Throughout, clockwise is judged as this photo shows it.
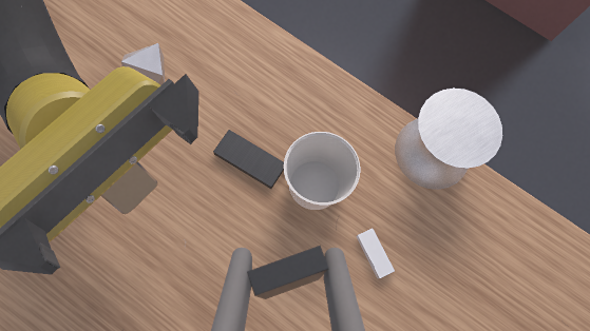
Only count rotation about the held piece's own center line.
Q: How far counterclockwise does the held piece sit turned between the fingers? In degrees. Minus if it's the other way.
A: +20
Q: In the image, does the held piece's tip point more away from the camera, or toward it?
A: Away
